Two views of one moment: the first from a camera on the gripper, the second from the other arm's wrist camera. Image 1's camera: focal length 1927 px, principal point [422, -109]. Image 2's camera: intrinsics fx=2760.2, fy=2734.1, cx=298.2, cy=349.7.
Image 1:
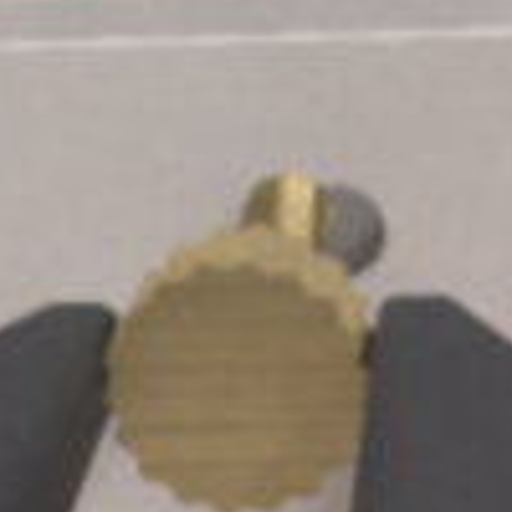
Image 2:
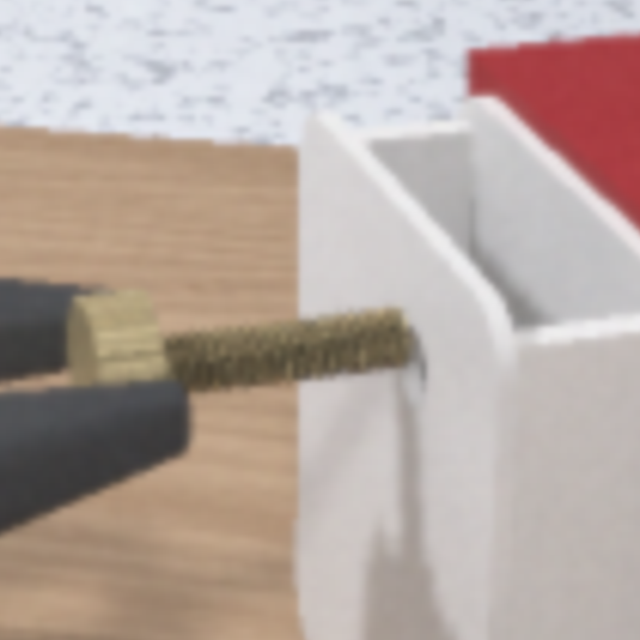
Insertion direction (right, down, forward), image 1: [0.02, -0.16, 0.99]
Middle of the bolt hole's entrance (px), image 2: [413, 368]
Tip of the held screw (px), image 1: [287, 212]
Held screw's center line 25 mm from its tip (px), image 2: [130, 371]
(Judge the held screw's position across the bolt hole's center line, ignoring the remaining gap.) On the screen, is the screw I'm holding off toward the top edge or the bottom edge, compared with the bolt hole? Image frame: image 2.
top
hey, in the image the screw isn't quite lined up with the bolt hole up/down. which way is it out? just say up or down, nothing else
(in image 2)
up
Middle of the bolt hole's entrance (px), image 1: [332, 235]
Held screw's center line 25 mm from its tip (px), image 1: [245, 359]
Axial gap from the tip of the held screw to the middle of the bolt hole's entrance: 0.1 mm
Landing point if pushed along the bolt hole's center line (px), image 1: [288, 211]
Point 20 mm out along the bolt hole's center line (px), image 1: [308, 352]
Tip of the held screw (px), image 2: [401, 337]
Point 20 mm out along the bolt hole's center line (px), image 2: [197, 396]
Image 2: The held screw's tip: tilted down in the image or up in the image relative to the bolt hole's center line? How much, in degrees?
0°
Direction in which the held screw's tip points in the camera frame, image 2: [0.96, -0.12, 0.27]
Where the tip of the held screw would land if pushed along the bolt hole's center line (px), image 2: [403, 336]
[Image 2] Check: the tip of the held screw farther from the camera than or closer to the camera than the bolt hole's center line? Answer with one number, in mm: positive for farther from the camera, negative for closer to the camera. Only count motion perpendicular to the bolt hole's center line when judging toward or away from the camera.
1.8
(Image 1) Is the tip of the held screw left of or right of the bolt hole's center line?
Left
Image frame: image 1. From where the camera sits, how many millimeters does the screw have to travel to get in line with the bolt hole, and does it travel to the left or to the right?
3.3 mm, to the right
